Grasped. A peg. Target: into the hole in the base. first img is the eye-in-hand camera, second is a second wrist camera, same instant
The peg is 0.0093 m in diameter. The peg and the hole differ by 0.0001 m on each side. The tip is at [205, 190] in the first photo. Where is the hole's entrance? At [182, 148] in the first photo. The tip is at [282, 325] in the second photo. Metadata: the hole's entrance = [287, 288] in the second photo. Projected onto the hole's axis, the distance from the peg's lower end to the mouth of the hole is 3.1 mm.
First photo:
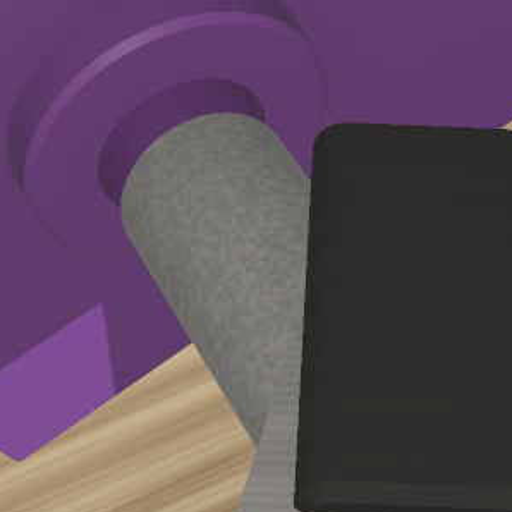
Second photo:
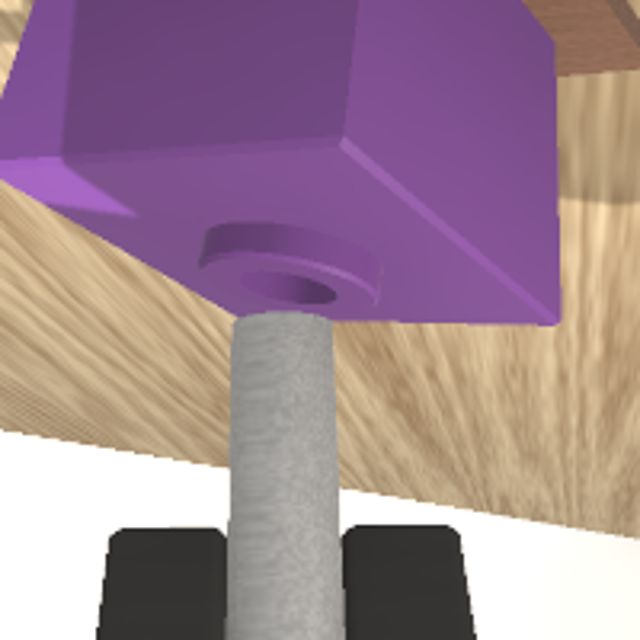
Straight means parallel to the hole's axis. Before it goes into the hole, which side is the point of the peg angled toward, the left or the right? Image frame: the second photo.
It's angled toward the left.
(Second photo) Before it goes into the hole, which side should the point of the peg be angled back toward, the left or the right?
It should be angled back toward the right.
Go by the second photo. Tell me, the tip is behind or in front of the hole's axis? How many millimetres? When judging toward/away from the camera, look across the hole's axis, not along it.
0.0 mm
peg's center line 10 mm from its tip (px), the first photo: [285, 309]
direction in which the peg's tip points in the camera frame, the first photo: [-0.43, -0.67, 0.61]
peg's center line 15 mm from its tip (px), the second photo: [284, 535]
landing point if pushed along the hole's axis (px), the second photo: [287, 288]
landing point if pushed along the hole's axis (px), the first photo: [181, 148]
